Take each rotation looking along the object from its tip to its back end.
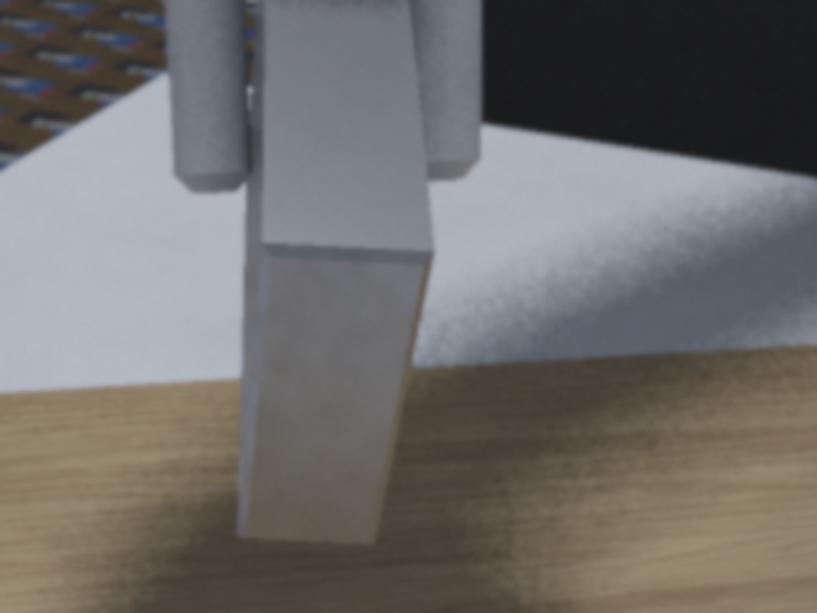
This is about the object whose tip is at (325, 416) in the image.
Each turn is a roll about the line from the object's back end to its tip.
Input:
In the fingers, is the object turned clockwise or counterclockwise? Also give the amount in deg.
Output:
clockwise, 7 degrees
